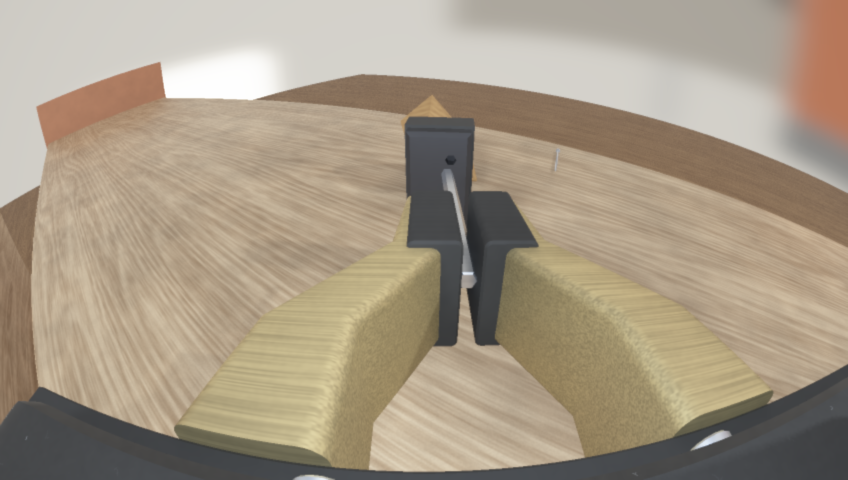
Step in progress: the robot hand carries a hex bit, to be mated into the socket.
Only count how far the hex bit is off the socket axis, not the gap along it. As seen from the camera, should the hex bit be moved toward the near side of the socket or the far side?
far
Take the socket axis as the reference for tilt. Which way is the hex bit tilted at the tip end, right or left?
Left
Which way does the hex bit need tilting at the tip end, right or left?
Right
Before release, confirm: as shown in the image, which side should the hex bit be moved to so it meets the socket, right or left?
Right
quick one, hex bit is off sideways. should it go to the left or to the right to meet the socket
to the right
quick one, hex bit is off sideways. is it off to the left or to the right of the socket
to the left
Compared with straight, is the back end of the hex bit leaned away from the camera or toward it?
Toward the camera
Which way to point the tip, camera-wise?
Toward the camera.
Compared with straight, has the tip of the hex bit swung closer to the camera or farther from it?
farther
